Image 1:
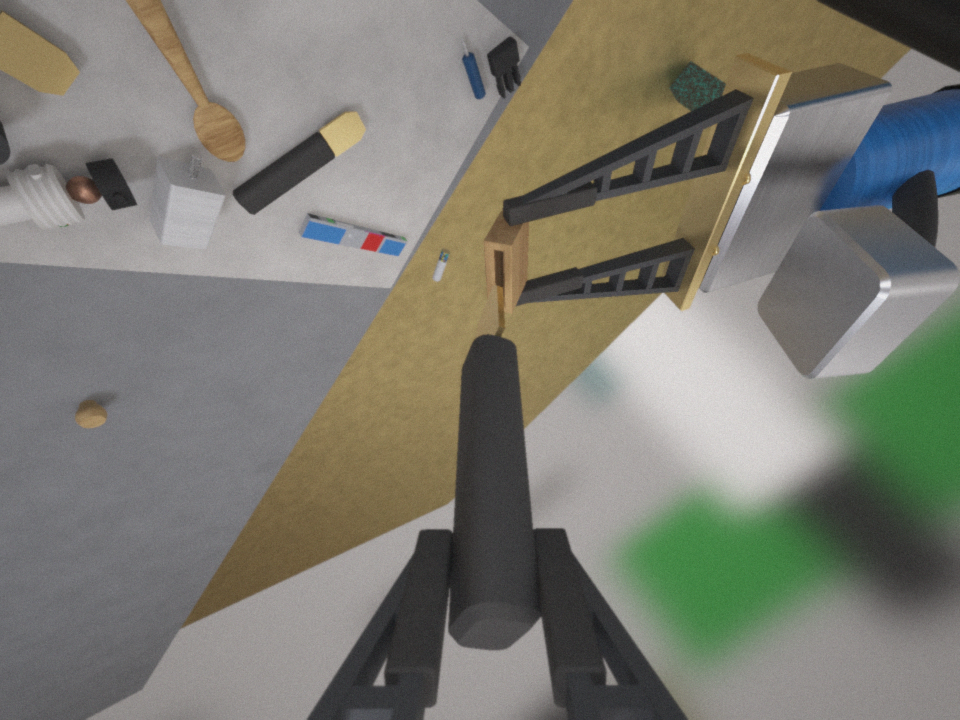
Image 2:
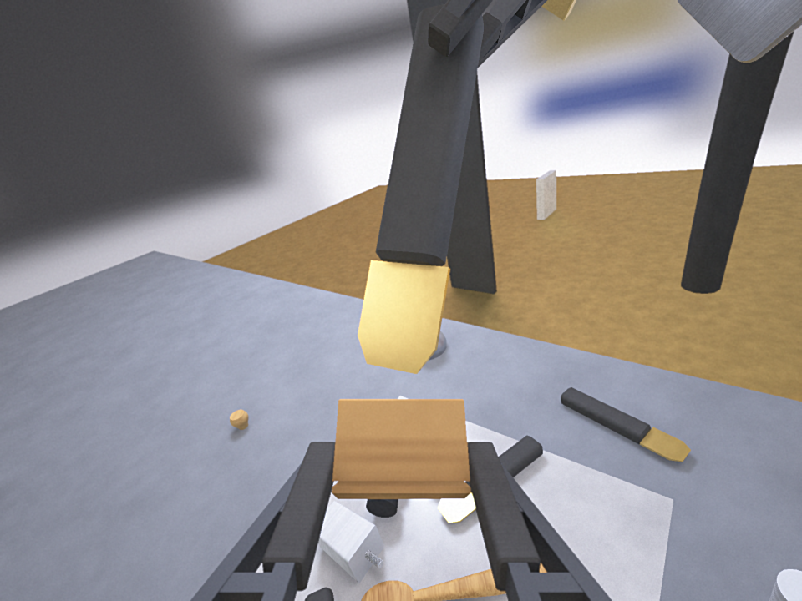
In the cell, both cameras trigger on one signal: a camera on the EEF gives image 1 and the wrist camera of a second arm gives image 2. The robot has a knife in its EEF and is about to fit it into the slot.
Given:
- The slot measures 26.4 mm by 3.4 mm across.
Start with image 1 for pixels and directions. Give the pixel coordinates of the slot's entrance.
(498, 280)

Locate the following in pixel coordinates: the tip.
(487, 302)

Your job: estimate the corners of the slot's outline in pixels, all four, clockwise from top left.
(493, 251), (502, 252), (503, 306), (495, 304)

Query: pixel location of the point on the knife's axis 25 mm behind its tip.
(488, 343)

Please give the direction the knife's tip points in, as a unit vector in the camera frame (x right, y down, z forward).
[0.00, -0.67, 0.75]

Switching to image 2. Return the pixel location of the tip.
(391, 368)

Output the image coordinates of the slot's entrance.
(401, 402)

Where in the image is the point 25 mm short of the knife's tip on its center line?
(405, 286)

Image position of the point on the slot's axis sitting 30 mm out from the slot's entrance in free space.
(401, 306)

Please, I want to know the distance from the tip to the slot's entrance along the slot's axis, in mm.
10.0

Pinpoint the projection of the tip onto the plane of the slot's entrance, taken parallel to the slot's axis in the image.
(390, 403)

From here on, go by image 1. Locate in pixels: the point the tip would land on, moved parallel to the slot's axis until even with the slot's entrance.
(496, 285)

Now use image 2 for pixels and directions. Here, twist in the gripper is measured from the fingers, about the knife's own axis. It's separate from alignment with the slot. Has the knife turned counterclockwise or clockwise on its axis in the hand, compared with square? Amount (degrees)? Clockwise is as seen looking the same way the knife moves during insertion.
20.1 degrees clockwise

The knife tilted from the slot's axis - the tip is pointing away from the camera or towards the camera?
Away

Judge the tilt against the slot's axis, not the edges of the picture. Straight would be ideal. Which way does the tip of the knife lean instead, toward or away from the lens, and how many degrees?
Away from the lens, 20.6°

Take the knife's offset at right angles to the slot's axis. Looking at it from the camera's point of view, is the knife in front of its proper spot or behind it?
behind

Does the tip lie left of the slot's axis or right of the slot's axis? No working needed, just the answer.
Left

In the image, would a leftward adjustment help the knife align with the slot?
No

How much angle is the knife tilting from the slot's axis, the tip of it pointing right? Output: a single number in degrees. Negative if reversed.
-9.4

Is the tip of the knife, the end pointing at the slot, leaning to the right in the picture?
No

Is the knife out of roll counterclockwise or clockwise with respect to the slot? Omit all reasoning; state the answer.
Clockwise

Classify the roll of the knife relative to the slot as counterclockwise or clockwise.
Clockwise
